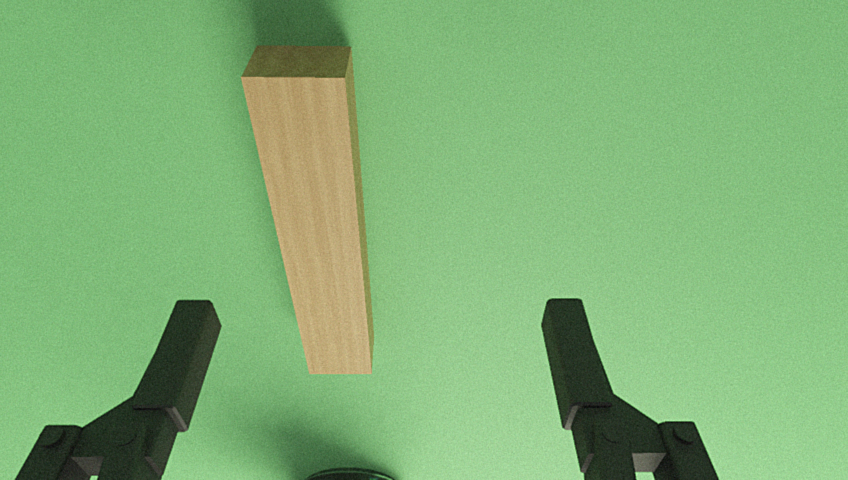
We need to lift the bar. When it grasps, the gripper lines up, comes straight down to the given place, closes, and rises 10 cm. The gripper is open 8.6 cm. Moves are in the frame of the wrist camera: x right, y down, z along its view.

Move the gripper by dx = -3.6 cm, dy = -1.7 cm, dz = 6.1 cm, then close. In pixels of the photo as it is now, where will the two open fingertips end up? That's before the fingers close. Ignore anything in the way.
(184, 245) and (413, 244)

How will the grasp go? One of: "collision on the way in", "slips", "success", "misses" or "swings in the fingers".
success
